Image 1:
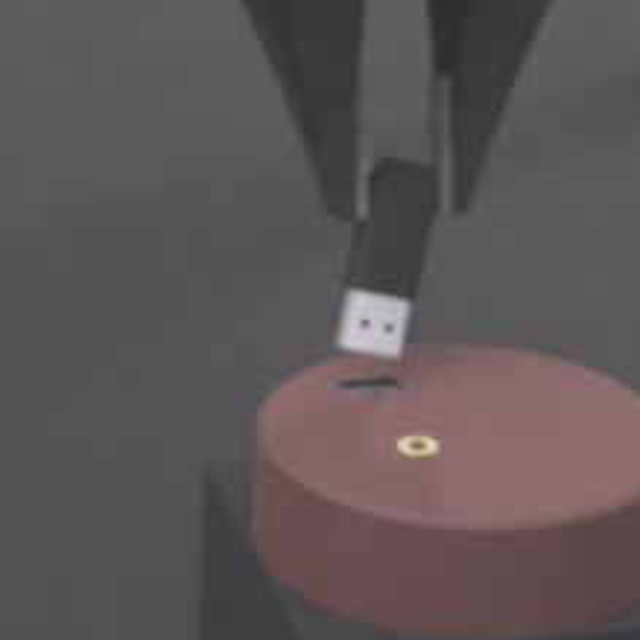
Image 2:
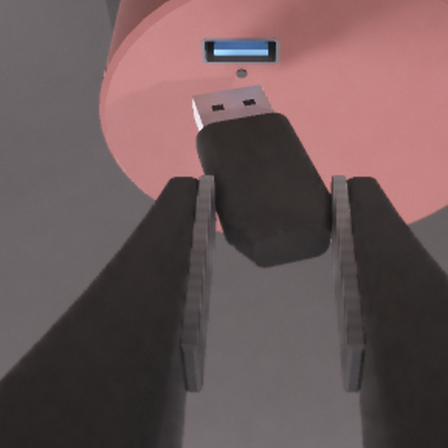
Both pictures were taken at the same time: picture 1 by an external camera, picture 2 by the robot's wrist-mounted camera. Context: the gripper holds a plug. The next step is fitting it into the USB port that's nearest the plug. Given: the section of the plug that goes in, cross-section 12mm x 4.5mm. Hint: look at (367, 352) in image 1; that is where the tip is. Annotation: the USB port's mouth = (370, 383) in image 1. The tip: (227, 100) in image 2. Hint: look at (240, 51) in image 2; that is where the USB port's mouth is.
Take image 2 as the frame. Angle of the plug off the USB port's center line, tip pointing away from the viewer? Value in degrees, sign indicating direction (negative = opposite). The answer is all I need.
19

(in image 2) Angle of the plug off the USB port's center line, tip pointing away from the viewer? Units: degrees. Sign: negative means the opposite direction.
19

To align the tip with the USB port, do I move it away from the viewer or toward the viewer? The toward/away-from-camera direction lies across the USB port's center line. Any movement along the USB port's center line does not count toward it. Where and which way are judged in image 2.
Toward

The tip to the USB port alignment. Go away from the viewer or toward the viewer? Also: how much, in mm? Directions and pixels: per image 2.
Toward, 3.5 mm

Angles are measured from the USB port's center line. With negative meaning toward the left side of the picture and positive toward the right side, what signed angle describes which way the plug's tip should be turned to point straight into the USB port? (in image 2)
+14°

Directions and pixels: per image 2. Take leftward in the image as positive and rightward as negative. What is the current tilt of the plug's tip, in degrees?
14°

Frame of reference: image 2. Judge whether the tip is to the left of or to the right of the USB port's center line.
Left

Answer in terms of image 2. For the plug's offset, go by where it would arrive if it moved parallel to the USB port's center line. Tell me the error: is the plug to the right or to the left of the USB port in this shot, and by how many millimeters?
To the left, 1.9 millimeters
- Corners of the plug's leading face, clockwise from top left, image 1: (336, 346), (390, 356), (398, 358), (343, 348)
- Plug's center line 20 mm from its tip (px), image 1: (387, 255)
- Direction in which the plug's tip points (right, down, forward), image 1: [-0.20, 0.98, -0.06]
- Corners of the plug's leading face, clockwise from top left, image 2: (191, 94), (260, 83), (261, 106), (194, 117)
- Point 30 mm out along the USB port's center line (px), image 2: (234, 189)
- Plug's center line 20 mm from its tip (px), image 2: (255, 163)
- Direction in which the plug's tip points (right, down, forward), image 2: [-0.26, -0.49, 0.83]
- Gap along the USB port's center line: 8.7 mm
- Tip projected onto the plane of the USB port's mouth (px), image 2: (229, 65)
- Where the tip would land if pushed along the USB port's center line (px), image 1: (365, 391)

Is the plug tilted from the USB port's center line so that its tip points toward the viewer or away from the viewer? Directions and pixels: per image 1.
Toward
